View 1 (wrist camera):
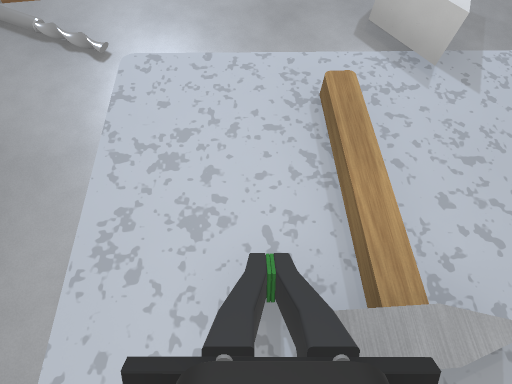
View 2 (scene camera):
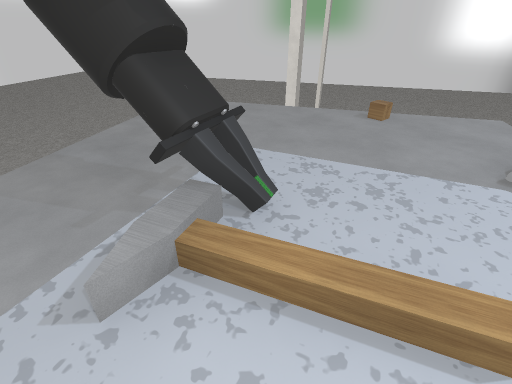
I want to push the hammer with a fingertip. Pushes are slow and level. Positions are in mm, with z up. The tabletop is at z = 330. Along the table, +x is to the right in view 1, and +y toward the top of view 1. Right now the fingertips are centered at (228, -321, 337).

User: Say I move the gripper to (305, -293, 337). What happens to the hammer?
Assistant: It slides, and turns clockwise by about 45° (seen from above).

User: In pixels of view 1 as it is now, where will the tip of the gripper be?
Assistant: (406, 218)

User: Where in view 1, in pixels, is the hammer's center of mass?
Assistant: (396, 317)

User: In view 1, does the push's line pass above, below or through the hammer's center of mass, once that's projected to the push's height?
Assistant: Above it
